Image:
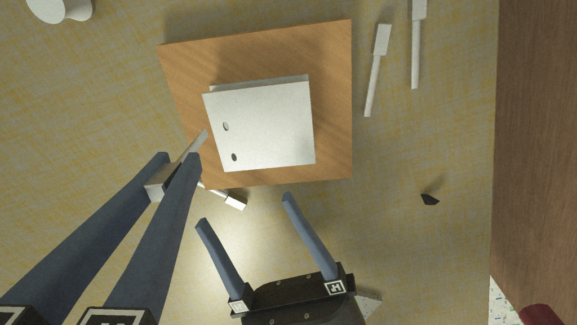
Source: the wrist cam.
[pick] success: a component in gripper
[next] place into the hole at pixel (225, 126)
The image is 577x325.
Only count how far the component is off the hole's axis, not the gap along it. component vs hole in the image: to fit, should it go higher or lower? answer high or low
low
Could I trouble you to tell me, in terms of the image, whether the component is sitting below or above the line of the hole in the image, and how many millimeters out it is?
Above, 4.6 mm
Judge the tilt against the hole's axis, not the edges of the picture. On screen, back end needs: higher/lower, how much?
Lower, 2.5°
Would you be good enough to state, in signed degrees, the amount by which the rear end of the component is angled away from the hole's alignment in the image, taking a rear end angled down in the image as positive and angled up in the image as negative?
-2.5°
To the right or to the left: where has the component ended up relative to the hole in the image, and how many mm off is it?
To the left, 8.8 mm
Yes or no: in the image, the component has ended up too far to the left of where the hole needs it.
Yes
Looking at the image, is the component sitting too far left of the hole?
Yes
